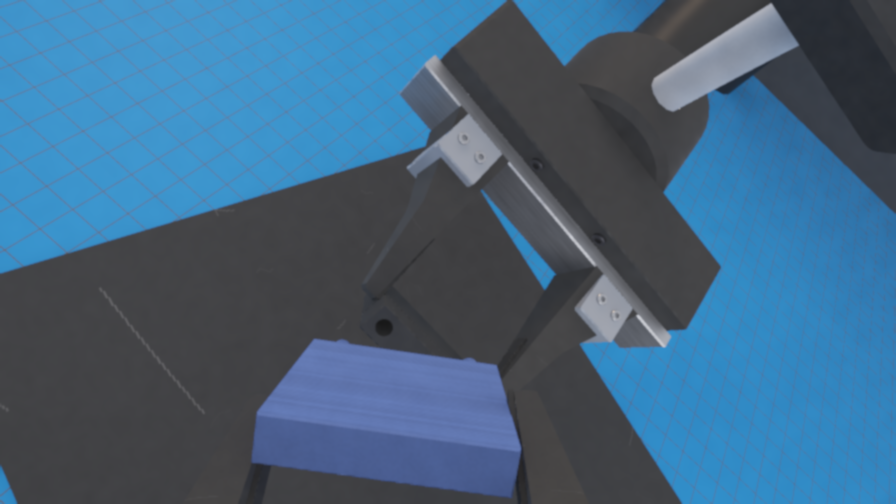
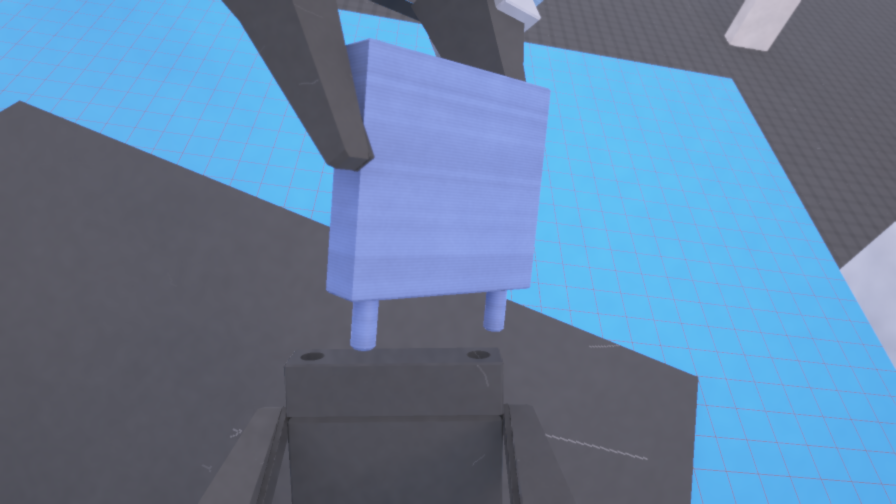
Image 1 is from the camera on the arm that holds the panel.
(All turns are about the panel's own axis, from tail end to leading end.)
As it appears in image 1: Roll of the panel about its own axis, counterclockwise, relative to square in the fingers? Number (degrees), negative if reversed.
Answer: -9.3
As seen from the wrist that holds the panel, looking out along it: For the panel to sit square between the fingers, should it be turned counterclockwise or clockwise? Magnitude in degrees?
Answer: 9.3 deg counterclockwise
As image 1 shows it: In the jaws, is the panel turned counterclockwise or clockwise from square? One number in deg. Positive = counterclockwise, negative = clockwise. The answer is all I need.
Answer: -9.3
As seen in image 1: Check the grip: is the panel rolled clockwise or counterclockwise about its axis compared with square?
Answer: clockwise
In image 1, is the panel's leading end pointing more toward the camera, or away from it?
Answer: away
